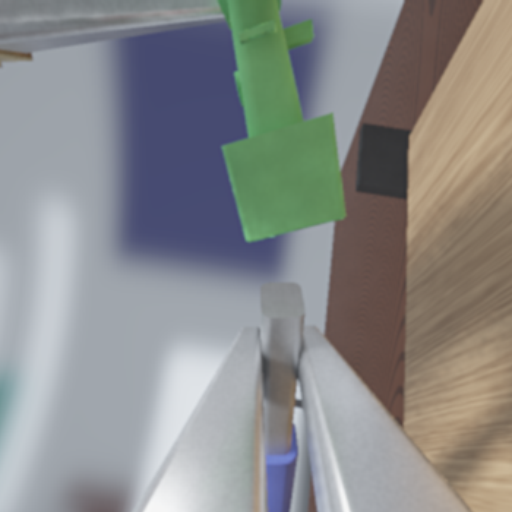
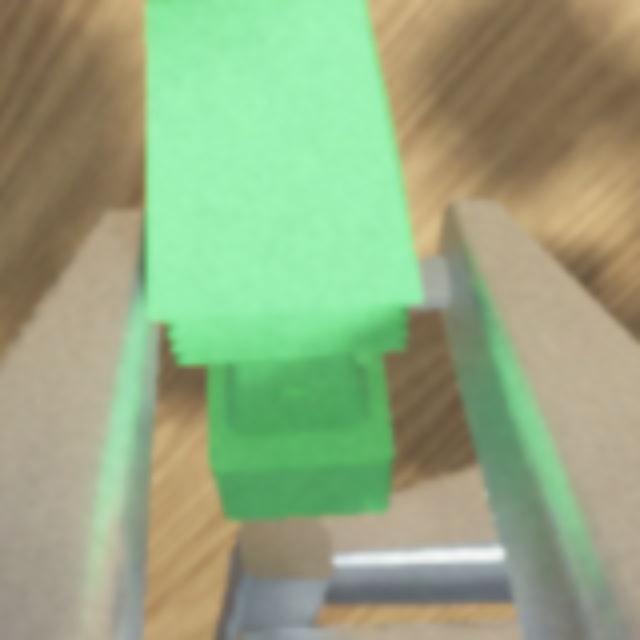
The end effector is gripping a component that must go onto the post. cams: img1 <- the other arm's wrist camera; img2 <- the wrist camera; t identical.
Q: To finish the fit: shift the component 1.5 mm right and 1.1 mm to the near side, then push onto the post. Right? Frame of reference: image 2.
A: Not yet. Tilt the component's rear end 9 deg right and 17 deg to the far side, pivoting on its leading end. Twist it 2 deg counterclockwise, as seen from its rear end. Then make that move, and guide it straight on.

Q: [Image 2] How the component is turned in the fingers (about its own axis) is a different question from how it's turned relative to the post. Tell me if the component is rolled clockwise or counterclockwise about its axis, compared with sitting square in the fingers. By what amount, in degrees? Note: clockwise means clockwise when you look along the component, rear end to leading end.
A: clockwise, 1 deg

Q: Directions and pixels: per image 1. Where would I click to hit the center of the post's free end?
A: (281, 299)

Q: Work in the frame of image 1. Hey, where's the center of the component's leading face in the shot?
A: (293, 218)

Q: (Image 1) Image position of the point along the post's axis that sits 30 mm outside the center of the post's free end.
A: (288, 157)

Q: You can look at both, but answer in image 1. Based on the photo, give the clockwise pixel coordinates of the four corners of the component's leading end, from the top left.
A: (253, 218), (331, 198), (347, 218), (246, 243)

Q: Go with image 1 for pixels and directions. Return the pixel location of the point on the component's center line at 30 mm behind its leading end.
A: (255, 21)

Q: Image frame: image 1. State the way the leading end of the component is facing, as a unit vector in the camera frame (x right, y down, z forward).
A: [0.25, 0.83, 0.49]

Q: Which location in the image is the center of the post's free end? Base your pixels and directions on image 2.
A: (287, 548)

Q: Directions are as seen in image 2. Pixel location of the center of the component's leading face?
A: (303, 454)

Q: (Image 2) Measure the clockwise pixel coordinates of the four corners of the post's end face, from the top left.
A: (238, 517), (328, 520), (337, 580), (242, 577)

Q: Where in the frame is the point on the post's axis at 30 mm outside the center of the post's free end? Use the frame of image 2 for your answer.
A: (329, 405)

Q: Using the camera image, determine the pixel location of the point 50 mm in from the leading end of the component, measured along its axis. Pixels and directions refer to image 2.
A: (277, 210)

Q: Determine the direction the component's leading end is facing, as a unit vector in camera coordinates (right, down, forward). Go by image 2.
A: [0.10, 0.58, 0.81]

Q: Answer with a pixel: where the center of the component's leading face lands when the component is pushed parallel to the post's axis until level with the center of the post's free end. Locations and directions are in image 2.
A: (278, 538)

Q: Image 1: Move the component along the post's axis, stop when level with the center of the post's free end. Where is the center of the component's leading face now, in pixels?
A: (288, 296)
